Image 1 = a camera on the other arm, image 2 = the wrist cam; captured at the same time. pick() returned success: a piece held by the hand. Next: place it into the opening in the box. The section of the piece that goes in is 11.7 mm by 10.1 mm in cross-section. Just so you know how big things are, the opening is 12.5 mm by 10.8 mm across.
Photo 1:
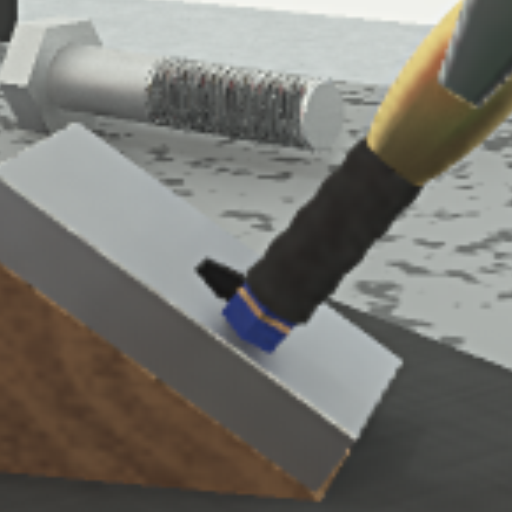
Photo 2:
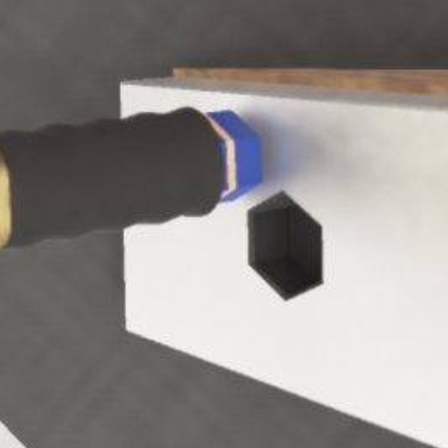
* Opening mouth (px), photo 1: [229, 284]
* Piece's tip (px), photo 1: [249, 328]
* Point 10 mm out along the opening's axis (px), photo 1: [263, 237]
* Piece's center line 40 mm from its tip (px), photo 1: [413, 139]
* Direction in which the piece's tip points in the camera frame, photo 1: [-0.63, 0.71, 0.31]
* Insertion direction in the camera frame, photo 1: [-0.56, 0.75, 0.34]
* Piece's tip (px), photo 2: [235, 154]
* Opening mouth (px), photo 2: [283, 245]
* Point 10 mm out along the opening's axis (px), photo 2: [224, 257]
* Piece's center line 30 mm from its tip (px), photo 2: [32, 185]
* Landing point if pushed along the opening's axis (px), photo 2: [239, 154]
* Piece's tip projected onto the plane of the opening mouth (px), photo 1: [247, 331]

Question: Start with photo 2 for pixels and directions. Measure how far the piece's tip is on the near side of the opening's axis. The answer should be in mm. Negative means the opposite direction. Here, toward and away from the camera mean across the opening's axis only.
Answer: -4

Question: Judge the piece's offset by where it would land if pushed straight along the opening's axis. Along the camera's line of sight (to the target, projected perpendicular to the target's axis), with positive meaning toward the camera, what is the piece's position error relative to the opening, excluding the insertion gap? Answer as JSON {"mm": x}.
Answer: {"mm": -4}

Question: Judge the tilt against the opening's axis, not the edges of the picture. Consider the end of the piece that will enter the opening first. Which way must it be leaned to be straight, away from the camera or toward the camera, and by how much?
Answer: Away from the camera, 5°

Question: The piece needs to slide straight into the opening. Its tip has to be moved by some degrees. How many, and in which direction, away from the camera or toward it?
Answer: 5 degrees, away from the camera.

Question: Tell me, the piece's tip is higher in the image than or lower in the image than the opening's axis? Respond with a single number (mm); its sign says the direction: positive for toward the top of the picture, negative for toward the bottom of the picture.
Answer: 12

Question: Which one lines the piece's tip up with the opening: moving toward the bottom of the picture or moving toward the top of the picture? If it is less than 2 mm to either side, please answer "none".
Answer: Down
